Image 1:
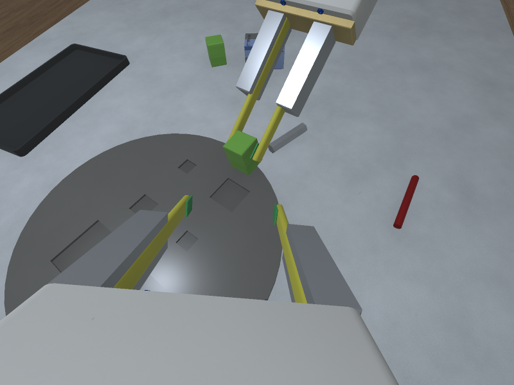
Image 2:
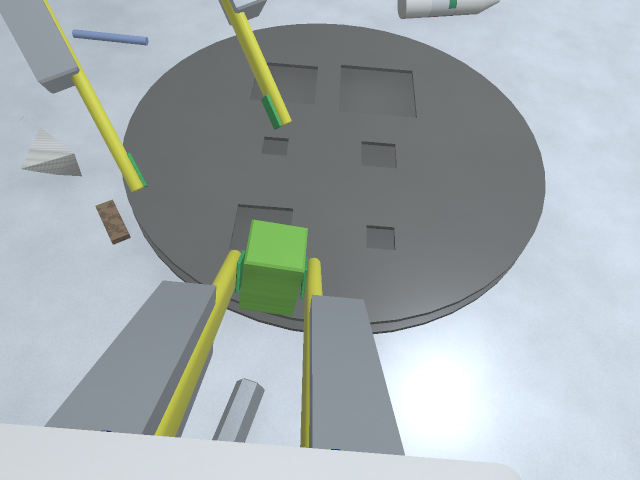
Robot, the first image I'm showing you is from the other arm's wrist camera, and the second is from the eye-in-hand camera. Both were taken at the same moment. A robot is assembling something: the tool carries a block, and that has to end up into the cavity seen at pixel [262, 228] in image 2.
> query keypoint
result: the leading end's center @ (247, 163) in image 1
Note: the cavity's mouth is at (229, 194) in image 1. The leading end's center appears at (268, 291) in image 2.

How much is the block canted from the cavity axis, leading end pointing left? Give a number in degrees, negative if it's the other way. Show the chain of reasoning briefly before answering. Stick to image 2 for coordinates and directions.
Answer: Leading end at (268, 291)
30 mm back along its center line: (276, 246)
If it were straight, that would be at (266, 251)
The difference has a component of 10.7 px right
At about 2.65 px/mm, that's 10.7 / 2.65 = 4.0 mm
Its back end leans asin(4.0 / 30) = 8° that way, so its leading end points left
Answer: 8

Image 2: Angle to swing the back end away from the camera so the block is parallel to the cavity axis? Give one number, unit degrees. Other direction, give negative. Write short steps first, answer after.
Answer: If it were straight, the block would be seen about 30° from end-on
It's seen about 35° from end-on
Its back end leans 35 - 30 = 5° away from the camera, so its leading end points toward the camera
Answer: -5

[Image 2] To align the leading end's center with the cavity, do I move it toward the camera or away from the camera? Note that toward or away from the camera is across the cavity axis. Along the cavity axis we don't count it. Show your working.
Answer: Image 2: leading end at (268, 291), cavity at (262, 228)
Image 1: leading end at (247, 163), cavity at (229, 194)
Let g be the gap along the axis, d the offset away from image 2's camera, and s the offset to the right in image 2
s ≈ 1.2 mm
In image 2 it looks -27.2 mm out along the axis: 0.61 g + 0.79 d = -27.2
In image 1 it looks 25.7 mm out along the axis: 0.53 g - 0.63 d + 0.57 s = 25.7
Solving: g = 3.3 mm, d = -37.0 mm
Answer: Away
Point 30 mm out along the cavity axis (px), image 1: (225, 175)
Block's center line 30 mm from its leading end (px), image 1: (240, 143)
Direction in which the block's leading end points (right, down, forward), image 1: [0.18, 0.51, 0.84]
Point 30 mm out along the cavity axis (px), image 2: (259, 185)
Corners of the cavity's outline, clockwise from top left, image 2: (238, 204), (293, 208), (288, 253), (229, 249)
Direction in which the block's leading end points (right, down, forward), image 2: [-0.18, 0.65, 0.74]
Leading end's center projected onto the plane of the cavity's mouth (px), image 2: (268, 295)
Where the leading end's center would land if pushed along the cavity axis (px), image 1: (247, 165)

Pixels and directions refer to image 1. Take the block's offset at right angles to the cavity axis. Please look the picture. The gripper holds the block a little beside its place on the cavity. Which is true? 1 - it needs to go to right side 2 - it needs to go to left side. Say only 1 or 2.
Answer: 2

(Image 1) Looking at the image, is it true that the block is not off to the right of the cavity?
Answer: No
